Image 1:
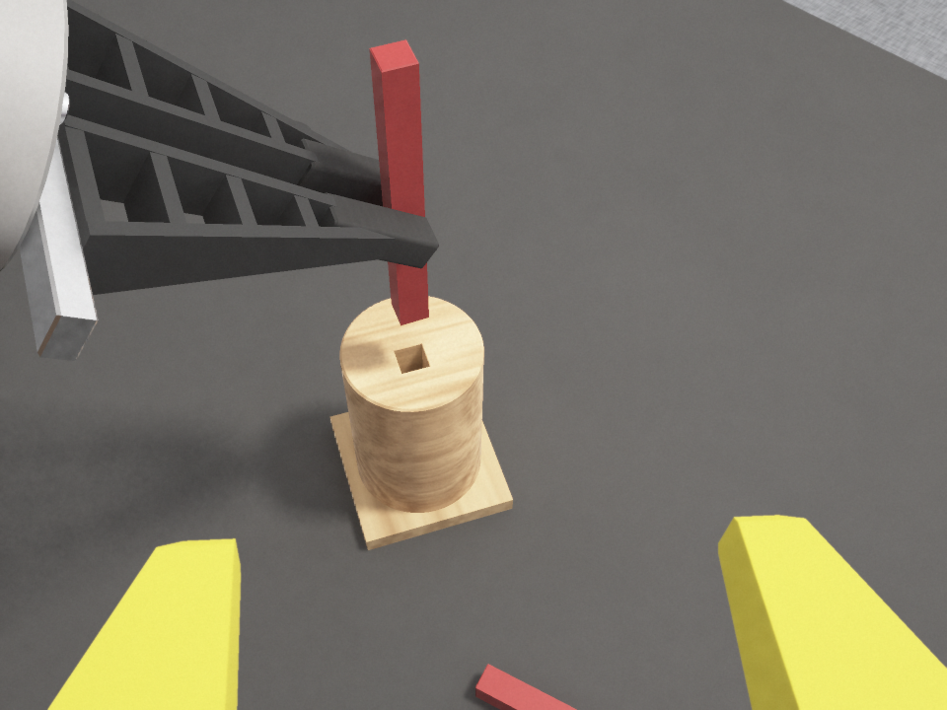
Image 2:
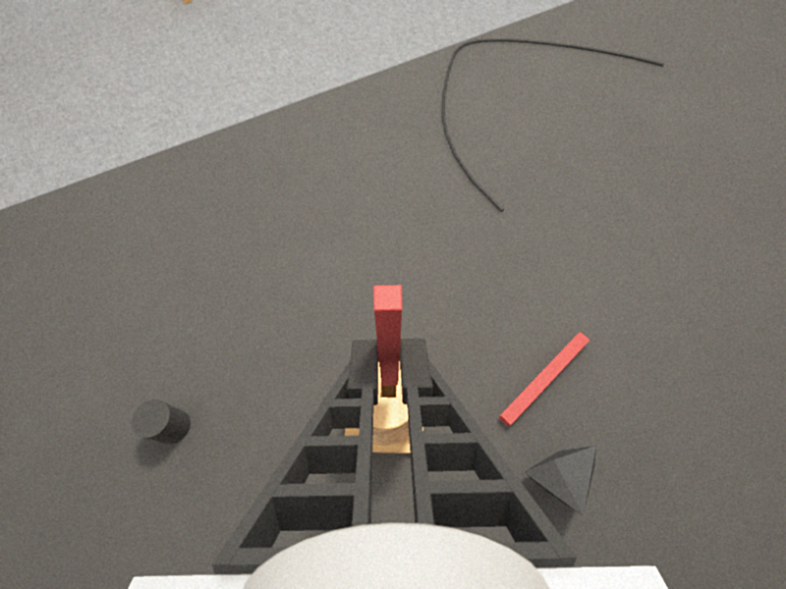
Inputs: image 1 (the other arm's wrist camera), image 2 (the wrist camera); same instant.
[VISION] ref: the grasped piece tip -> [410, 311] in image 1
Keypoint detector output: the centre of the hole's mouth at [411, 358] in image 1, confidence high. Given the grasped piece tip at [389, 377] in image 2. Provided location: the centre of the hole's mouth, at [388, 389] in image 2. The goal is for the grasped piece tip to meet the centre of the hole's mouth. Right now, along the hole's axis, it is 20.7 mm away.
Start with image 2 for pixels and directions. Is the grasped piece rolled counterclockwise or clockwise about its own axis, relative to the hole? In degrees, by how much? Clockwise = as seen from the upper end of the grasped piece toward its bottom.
counterclockwise, 3°
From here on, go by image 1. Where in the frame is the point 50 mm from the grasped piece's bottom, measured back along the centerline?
[400, 162]
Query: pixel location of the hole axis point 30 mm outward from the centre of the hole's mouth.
[406, 286]
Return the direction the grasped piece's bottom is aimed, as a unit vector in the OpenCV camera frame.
[-0.01, 0.58, 0.81]
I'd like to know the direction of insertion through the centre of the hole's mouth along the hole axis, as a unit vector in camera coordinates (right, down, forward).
[-0.01, 0.58, 0.81]
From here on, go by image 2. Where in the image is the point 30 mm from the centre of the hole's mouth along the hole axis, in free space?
[388, 371]
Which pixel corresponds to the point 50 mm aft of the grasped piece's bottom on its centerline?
[388, 334]
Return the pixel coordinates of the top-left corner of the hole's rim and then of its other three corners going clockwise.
[380, 381], [396, 381], [396, 398], [380, 397]
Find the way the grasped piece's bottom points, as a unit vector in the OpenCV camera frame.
[0.01, 0.45, 0.89]
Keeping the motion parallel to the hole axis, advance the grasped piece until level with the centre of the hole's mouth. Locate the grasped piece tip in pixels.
[389, 389]
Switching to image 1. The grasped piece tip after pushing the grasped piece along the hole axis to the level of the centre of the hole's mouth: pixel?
[413, 359]
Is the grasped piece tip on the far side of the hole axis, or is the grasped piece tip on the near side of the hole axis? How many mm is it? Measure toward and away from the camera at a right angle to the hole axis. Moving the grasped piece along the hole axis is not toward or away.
near side, 0.4 mm
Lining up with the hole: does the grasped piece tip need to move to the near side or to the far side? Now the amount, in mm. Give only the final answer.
far side, 0.4 mm
